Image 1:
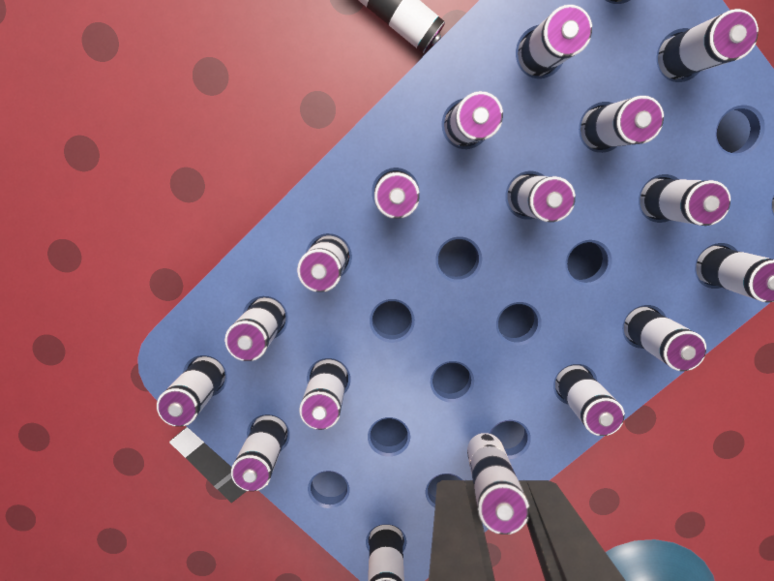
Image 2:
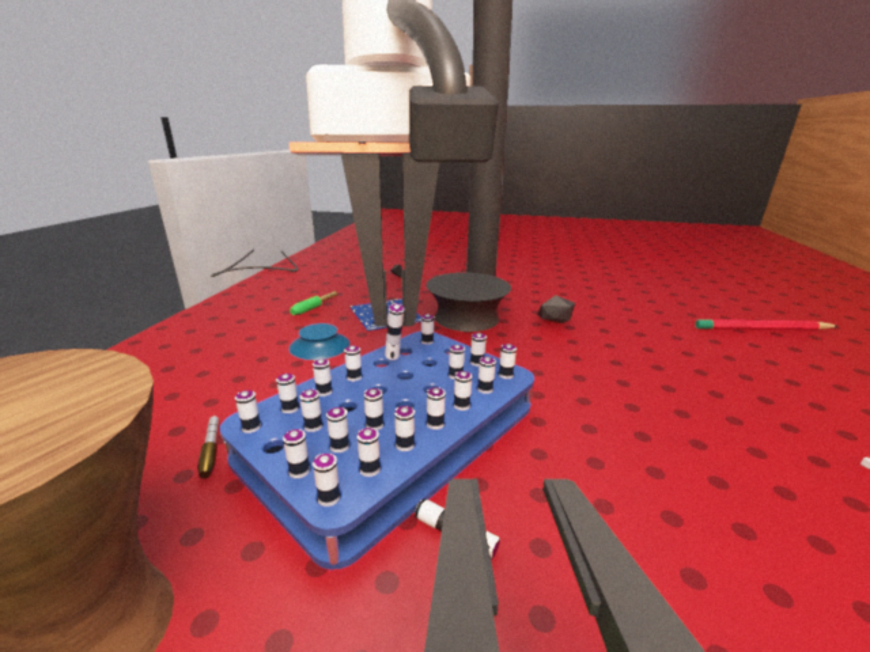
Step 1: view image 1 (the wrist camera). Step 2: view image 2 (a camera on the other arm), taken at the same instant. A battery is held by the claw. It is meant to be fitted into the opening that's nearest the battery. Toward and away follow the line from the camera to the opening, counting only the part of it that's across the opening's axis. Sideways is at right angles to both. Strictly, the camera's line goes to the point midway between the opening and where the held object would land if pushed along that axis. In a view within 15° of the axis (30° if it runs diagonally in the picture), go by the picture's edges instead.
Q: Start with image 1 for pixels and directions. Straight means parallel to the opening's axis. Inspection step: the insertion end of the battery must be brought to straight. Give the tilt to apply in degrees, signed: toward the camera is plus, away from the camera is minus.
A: 15°
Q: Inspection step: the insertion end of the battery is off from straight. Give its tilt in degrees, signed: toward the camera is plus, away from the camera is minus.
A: -15°
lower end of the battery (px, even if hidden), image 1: x=485, y=450
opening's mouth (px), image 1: x=509, y=439
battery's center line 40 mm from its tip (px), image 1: x=501, y=503
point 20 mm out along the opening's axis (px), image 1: x=526, y=476
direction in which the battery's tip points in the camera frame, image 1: [0.09, 0.02, 1.00]
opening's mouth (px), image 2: x=381, y=362
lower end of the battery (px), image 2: x=392, y=355
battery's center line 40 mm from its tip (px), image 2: x=396, y=312
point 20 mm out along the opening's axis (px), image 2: x=380, y=339
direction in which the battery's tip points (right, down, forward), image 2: [-0.11, 0.78, 0.62]
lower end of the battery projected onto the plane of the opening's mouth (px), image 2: x=392, y=362
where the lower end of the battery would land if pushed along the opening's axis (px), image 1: x=481, y=440
